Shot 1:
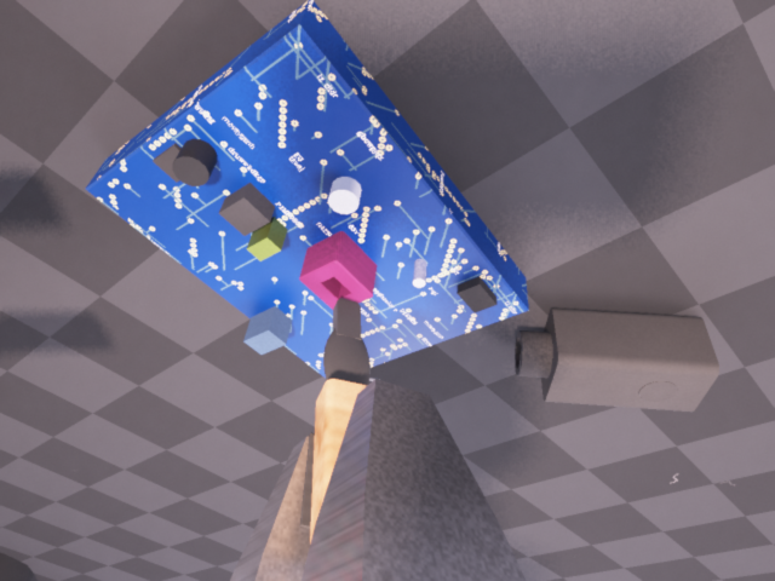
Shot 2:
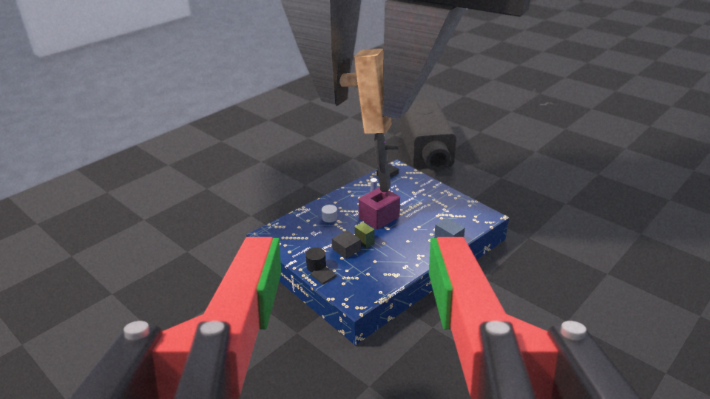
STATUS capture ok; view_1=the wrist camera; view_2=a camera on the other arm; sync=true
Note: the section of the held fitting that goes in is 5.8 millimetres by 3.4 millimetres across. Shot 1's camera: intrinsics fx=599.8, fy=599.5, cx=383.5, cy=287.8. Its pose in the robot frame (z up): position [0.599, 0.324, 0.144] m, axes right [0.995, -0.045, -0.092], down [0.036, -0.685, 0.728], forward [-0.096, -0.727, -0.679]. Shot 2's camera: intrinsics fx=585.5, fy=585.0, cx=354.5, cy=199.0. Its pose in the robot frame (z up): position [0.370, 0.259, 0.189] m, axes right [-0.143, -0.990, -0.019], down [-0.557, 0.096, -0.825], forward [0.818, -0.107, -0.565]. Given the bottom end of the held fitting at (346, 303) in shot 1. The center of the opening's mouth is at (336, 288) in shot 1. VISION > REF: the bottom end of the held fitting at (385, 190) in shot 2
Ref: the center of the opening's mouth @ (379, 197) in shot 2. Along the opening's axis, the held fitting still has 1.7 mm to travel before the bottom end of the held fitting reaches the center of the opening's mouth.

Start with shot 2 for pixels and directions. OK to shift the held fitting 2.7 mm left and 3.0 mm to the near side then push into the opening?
No. Tilt the held fitting's tail end 7° right and 7° to the near side, pivoting on its tip. Turn it 33° clockwise, as seen from its tail end. Then make that move, and slide it straight in.
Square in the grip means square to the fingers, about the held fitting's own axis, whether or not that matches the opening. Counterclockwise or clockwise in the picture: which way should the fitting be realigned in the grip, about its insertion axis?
clockwise
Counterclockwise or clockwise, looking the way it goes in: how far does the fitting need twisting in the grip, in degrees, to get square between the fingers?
clockwise, 9 degrees
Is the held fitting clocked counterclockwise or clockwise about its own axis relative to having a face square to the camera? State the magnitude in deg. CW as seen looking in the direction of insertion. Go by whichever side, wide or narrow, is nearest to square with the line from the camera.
Unclear from this view: somewhere between 36° clockwise and 5° clockwise. A closer look or another angle would help.
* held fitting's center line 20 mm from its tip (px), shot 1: (347, 366)
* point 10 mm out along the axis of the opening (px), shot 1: (329, 320)
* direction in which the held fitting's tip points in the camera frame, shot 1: [-0.05, -0.66, 0.75]
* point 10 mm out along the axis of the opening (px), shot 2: (379, 177)
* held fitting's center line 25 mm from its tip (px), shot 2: (379, 135)
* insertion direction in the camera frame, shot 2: [0.02, 0.82, 0.57]
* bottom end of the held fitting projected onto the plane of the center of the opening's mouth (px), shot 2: (385, 193)
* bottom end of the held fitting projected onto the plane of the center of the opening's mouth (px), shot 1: (347, 298)
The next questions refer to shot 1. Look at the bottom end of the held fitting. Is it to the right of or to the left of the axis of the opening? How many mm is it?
3.1 mm right
